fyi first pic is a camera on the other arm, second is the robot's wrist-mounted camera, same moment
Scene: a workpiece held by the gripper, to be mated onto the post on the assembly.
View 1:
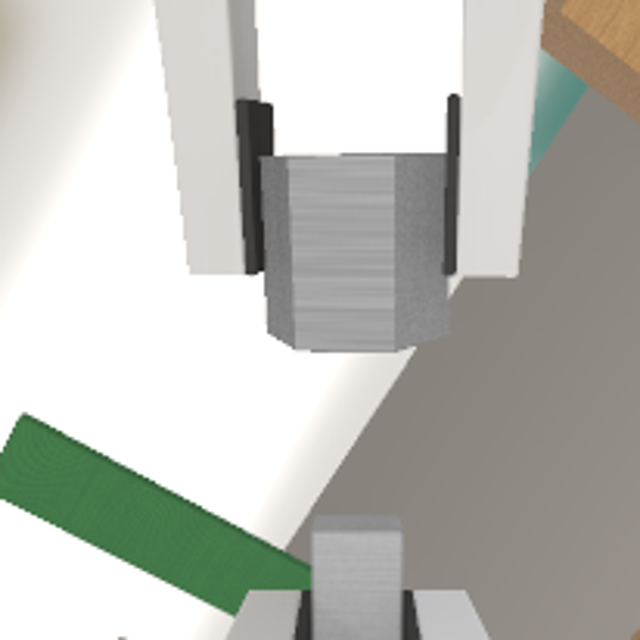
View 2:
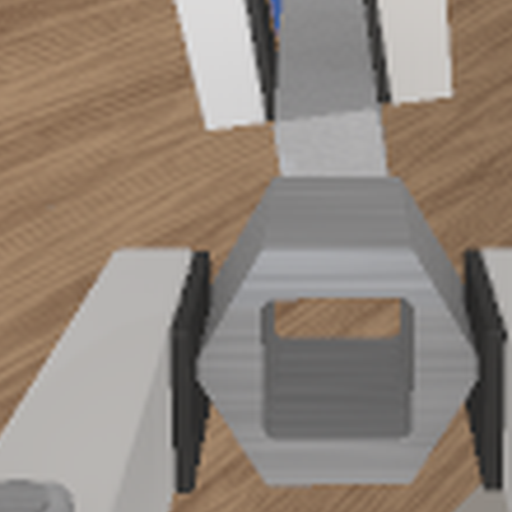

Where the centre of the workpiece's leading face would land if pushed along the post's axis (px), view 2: (333, 164)
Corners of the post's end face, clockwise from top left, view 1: (315, 515), (399, 515), (403, 532), (311, 532)
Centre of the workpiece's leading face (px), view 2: (337, 278)
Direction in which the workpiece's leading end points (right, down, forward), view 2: [0.01, -0.24, 0.97]
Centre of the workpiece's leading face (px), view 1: (356, 335)
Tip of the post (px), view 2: (332, 163)
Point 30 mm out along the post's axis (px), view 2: (336, 295)
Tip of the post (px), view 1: (357, 523)

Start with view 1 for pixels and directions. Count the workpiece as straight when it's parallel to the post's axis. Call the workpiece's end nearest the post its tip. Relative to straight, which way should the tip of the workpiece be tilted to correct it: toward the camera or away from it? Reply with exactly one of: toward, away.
toward

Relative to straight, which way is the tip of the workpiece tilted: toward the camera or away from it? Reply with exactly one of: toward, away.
away
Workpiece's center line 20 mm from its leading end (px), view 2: (337, 355)
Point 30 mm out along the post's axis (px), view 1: (357, 309)
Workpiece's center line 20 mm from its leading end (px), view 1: (354, 181)

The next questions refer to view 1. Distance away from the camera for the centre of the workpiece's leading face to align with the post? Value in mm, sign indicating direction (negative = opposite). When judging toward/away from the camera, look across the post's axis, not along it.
-0.2

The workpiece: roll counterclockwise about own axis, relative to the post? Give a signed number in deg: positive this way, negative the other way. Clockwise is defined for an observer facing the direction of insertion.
-8

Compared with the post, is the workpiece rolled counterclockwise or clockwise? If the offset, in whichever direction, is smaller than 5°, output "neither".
Clockwise
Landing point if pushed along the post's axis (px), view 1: (356, 523)

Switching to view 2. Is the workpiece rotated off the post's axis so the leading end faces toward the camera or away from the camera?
Away

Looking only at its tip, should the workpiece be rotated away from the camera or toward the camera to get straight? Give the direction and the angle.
Toward the camera, 11°
